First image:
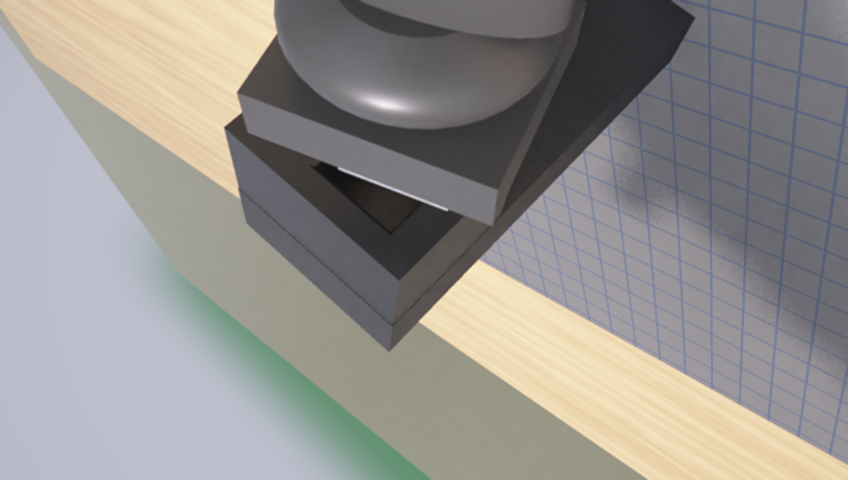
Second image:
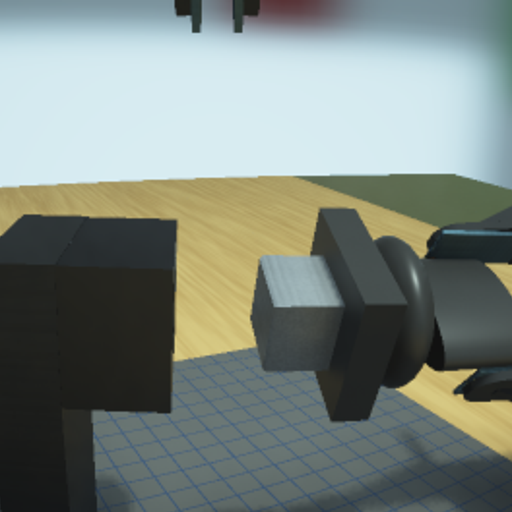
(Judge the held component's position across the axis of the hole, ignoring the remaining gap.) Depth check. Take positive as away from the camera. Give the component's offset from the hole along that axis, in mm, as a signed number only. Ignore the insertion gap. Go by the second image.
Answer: -10
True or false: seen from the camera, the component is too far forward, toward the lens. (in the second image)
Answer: True
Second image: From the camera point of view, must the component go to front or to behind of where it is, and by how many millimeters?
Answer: To behind, 10 mm
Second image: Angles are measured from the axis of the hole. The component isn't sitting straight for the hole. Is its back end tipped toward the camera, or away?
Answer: Away
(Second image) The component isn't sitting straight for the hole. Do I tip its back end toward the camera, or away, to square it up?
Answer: Toward
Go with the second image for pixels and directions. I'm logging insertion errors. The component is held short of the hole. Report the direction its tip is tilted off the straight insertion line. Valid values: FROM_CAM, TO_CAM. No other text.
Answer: TO_CAM
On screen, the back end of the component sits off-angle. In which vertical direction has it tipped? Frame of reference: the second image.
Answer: Up
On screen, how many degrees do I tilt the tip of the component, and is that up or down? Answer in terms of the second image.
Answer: 2°, up
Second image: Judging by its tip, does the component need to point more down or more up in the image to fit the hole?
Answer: up
